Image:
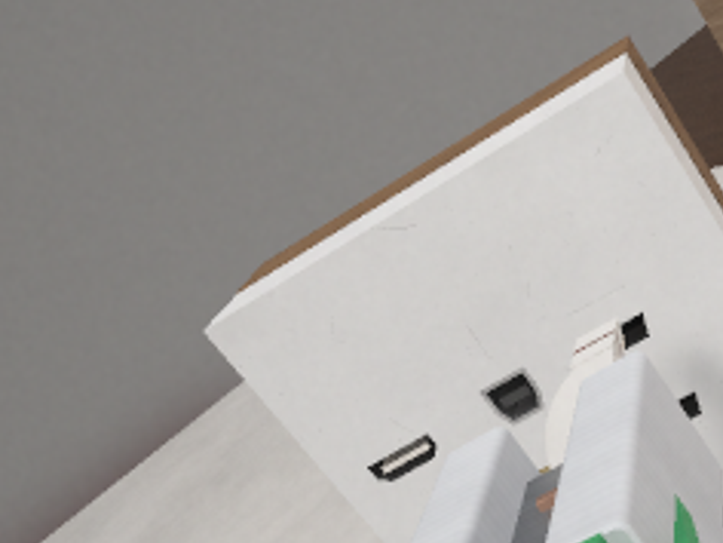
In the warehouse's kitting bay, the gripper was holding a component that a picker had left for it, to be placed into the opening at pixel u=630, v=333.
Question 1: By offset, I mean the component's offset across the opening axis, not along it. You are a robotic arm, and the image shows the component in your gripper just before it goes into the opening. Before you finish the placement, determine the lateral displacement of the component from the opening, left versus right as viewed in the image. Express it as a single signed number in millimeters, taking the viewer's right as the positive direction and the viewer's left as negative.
-4.5 mm
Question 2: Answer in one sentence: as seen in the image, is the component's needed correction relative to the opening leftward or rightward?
Its needed correction is rightward.
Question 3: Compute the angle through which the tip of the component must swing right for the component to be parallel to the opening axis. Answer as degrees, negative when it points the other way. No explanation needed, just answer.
-2.0
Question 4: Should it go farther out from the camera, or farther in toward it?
Farther out from the camera, 9.7 mm.
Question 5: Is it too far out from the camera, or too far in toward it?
Too far in toward the camera, 9.7 mm.
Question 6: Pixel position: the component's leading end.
(604, 338)
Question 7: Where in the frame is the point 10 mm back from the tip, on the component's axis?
(599, 363)
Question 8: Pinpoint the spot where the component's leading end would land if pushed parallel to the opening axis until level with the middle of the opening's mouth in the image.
(609, 284)
